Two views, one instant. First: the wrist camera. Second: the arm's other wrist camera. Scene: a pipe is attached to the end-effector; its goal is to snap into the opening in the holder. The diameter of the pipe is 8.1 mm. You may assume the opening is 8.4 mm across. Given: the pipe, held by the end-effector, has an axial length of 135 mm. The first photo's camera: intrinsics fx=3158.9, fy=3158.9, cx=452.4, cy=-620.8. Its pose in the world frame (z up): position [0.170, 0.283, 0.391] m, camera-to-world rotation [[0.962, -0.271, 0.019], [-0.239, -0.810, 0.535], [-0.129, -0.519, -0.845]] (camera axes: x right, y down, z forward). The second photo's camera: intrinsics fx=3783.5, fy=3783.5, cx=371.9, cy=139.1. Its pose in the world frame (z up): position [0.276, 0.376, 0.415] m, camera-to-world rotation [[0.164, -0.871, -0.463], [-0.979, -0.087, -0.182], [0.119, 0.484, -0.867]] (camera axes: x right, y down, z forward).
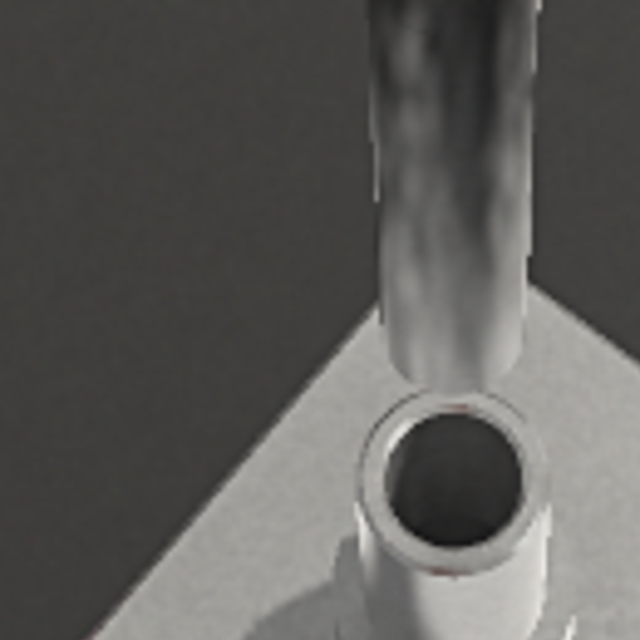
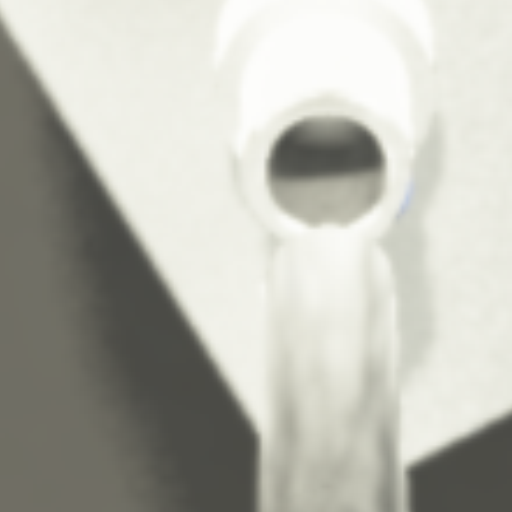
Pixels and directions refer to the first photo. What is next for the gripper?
It's lined up and straight, so guide it straight in.
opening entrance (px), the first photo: (453, 477)
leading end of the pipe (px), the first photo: (452, 326)
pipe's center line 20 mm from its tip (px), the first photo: (452, 157)
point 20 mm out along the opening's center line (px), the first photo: (453, 336)
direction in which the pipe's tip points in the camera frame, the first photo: [0.00, 0.66, 0.75]
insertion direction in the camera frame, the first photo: [0.00, 0.66, 0.76]
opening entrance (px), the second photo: (327, 173)
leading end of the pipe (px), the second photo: (328, 287)
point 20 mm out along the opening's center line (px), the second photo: (329, 279)
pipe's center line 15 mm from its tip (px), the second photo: (330, 379)
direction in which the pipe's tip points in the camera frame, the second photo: [-0.02, -0.32, 0.95]
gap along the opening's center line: 2.13 cm
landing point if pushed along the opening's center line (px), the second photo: (326, 174)
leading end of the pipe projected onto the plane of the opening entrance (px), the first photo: (453, 476)
